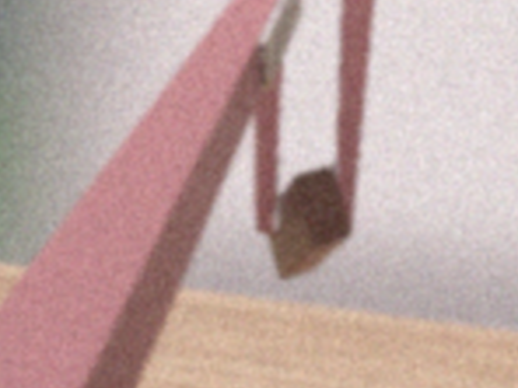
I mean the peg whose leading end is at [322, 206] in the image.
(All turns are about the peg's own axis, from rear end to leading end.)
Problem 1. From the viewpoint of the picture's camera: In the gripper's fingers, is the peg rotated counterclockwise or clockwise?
Counterclockwise

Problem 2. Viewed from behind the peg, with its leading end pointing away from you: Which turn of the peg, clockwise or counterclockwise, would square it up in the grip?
Counterclockwise

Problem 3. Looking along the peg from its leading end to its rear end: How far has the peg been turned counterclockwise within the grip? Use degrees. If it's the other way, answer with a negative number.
+19.2
